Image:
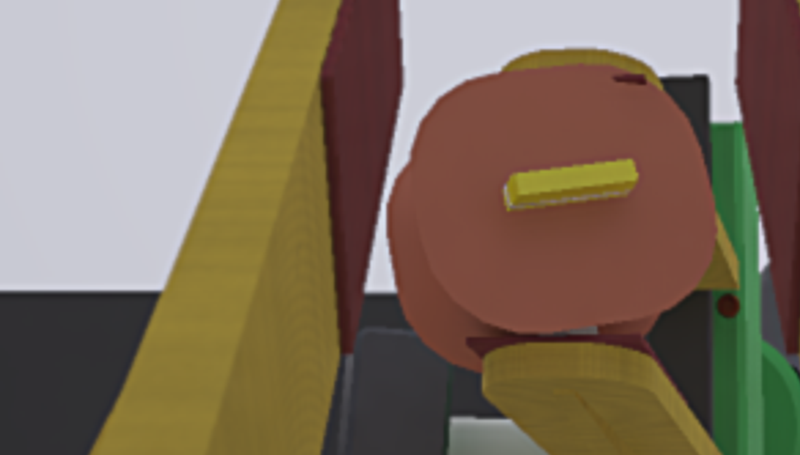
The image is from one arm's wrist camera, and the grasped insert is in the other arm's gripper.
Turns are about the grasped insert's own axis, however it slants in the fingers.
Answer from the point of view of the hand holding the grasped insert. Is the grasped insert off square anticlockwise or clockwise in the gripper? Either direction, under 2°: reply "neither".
clockwise

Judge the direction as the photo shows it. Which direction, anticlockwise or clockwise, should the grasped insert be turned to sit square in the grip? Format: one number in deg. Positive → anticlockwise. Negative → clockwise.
-14

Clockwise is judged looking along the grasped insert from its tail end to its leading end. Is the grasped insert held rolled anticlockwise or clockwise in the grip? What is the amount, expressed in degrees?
14° clockwise
